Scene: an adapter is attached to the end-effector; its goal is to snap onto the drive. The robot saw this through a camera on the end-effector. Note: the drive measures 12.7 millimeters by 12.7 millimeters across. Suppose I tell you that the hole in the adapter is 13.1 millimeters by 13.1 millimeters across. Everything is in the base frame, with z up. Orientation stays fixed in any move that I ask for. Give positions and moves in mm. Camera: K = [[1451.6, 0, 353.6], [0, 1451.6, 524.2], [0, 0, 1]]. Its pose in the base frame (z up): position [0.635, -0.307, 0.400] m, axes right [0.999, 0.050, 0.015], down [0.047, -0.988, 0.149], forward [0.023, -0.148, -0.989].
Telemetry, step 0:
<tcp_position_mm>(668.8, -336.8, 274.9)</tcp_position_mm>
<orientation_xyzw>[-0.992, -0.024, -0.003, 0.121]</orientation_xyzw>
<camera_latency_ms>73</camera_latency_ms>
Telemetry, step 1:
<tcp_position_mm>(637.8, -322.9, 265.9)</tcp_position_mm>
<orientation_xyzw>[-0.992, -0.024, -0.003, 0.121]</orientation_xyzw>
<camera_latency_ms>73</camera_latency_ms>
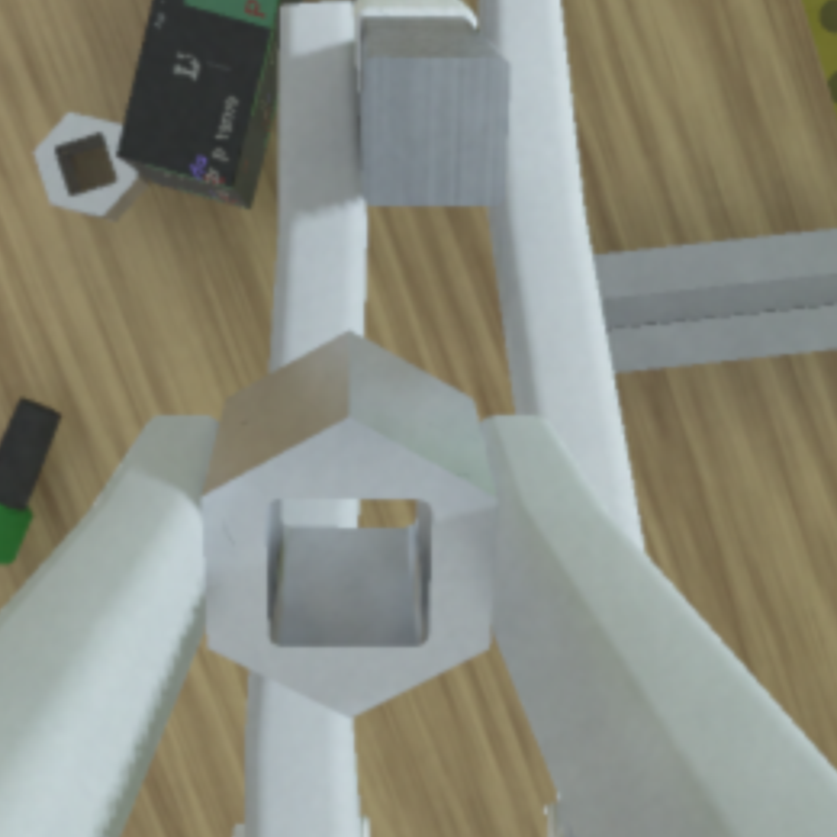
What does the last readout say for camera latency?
73 ms

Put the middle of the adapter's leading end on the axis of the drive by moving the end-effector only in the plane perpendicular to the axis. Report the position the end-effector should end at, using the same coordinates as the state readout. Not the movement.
(643.8, -292.9, 273.9)

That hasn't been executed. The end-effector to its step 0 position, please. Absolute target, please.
(668.8, -336.8, 274.9)
